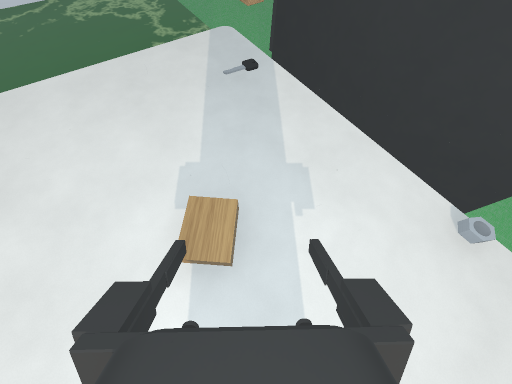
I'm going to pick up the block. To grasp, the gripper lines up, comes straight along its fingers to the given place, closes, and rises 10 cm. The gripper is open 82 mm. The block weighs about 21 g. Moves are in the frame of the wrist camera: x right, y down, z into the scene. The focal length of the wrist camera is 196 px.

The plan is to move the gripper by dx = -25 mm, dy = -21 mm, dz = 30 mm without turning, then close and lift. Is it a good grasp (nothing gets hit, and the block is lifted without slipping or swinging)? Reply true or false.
true
